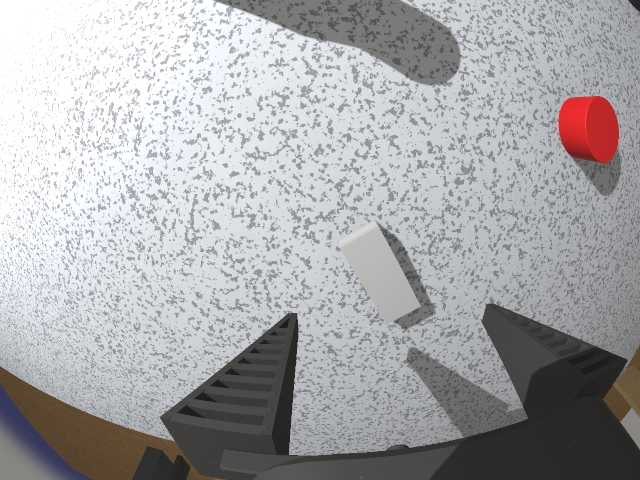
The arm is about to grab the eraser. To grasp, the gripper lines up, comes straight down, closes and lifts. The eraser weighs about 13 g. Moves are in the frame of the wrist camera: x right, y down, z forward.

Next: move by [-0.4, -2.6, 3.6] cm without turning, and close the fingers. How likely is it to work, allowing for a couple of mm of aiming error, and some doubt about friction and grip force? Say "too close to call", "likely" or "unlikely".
too close to call

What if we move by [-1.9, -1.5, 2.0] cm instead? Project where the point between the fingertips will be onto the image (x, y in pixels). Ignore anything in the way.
[350, 279]

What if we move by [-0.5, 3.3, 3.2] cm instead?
[370, 360]

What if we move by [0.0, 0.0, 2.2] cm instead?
[386, 308]

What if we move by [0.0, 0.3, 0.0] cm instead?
[398, 327]

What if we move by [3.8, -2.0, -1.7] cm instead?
[499, 274]

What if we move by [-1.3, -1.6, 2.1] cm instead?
[361, 277]

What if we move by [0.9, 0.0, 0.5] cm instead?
[414, 316]
